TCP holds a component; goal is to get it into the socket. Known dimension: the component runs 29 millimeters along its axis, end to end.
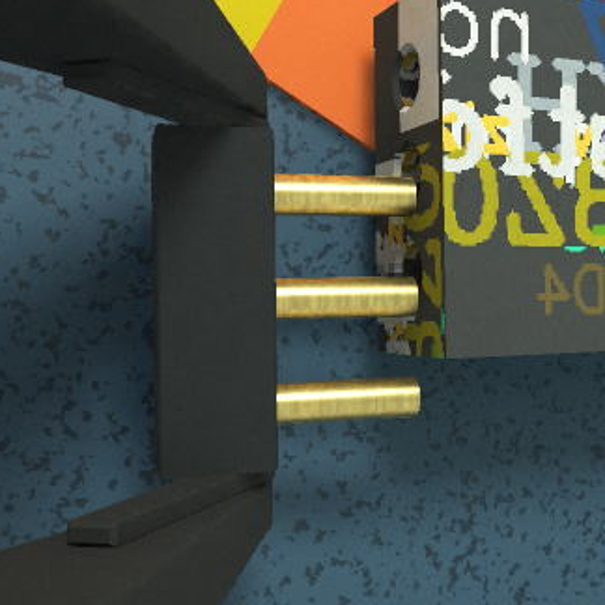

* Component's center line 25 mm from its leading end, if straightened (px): (201, 299)
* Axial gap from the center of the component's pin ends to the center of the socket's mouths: 0.5 mm
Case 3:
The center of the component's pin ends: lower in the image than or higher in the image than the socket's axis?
Lower
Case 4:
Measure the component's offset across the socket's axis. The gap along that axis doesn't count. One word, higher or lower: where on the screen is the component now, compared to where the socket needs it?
lower
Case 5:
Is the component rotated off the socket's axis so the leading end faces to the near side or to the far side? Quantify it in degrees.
Near side, 8°
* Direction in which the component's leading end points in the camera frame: [0.94, -0.01, 0.35]
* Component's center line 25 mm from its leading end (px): (197, 300)
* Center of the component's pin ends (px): (412, 296)
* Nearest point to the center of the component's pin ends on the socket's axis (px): (403, 174)
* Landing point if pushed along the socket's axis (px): (416, 296)
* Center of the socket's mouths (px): (407, 174)
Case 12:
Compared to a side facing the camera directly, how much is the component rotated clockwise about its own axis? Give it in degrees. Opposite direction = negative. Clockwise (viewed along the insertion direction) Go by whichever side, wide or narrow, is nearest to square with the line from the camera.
0
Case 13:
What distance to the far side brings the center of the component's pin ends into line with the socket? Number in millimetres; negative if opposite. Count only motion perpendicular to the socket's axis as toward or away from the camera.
3.4
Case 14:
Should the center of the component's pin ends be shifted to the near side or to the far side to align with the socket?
Far side
